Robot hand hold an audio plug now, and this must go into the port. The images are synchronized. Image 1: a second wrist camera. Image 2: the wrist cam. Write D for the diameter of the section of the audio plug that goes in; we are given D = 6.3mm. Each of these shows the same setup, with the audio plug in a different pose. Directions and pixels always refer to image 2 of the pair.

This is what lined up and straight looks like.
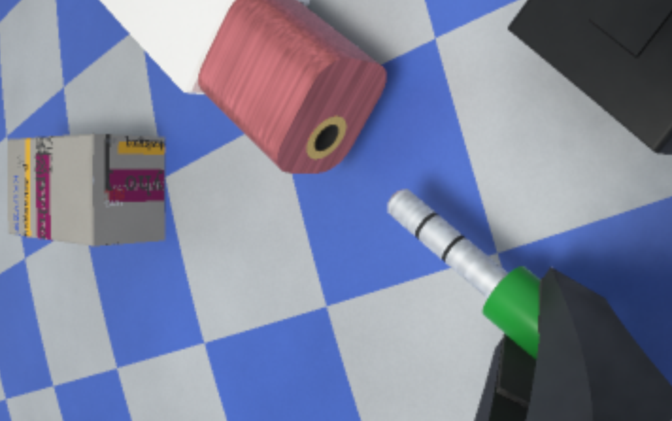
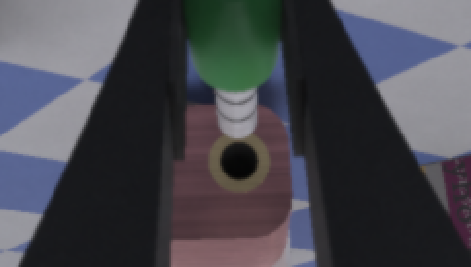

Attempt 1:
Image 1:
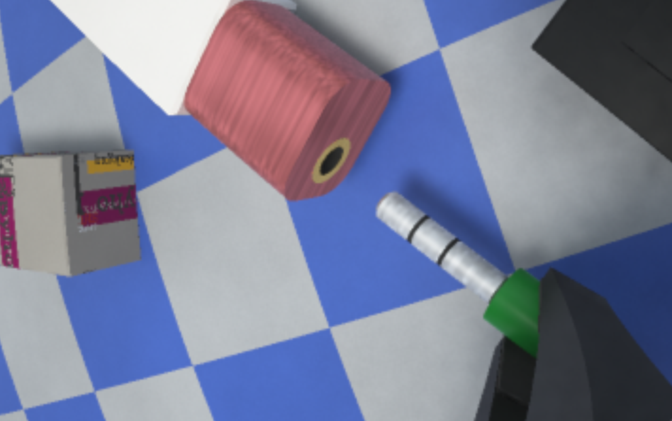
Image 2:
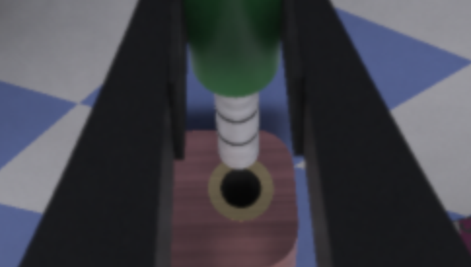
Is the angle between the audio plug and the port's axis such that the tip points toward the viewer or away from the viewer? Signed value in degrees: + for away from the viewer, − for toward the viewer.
0
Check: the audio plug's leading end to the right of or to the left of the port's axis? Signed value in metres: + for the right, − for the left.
0.000
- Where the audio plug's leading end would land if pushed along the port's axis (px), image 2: [240, 188]
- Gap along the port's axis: 0.015 m

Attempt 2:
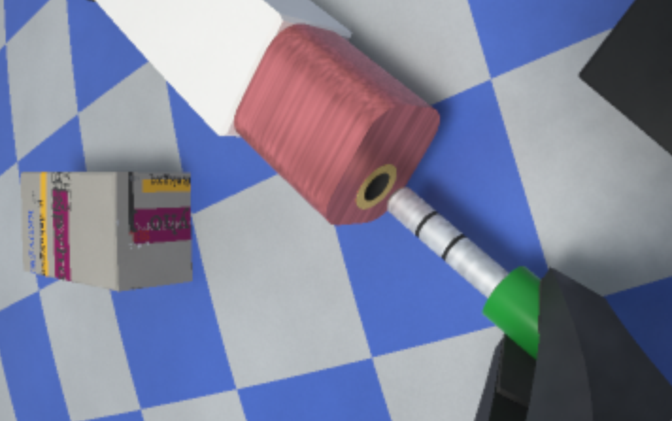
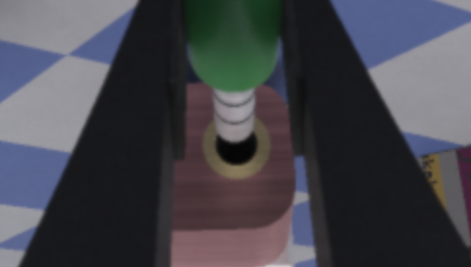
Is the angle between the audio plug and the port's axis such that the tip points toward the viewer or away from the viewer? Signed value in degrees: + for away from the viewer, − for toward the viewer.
-1
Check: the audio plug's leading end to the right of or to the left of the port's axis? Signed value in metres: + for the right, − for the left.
0.000
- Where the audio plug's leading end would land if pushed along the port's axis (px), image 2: [234, 131]
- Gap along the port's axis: 0.004 m

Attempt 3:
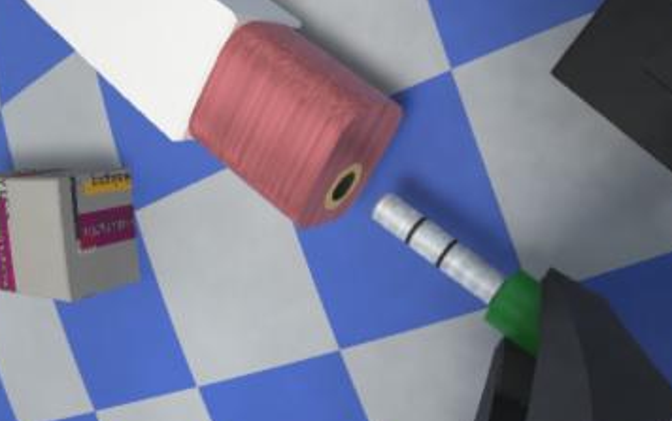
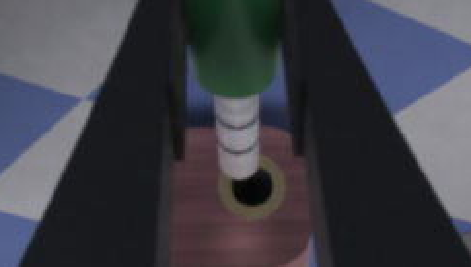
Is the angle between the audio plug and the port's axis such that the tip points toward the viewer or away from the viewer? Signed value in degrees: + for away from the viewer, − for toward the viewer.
0
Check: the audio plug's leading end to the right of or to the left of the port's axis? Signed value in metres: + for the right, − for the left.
-0.002
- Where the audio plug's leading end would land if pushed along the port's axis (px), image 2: [240, 186]
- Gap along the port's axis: 0.008 m

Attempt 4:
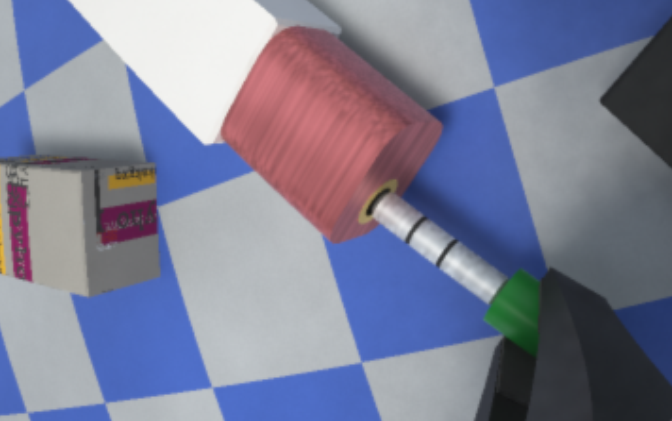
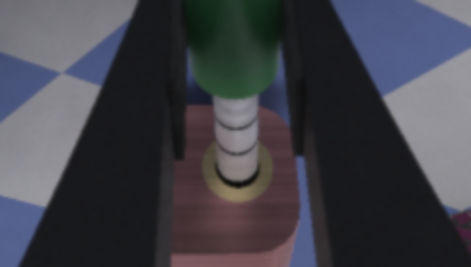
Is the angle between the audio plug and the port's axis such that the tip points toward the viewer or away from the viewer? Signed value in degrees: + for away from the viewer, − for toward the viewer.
-2
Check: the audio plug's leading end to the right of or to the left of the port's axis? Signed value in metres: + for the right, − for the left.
0.000
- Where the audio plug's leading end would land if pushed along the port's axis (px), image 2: [237, 165]
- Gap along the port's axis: 0.000 m
